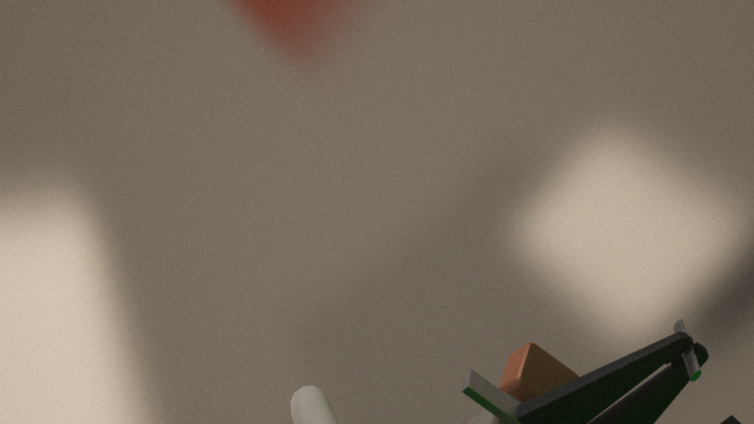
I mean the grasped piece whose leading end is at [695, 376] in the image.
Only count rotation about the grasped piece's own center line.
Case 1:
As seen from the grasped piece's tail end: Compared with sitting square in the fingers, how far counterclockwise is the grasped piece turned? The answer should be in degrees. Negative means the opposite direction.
-15

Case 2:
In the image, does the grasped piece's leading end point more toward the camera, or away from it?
toward

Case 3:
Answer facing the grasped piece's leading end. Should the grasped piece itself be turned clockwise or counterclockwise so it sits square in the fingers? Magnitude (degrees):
15 deg clockwise

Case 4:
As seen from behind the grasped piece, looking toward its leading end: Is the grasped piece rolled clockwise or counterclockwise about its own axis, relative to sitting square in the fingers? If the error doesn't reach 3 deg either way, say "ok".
clockwise

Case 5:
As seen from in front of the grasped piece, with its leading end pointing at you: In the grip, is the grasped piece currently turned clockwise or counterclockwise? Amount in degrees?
15 deg counterclockwise
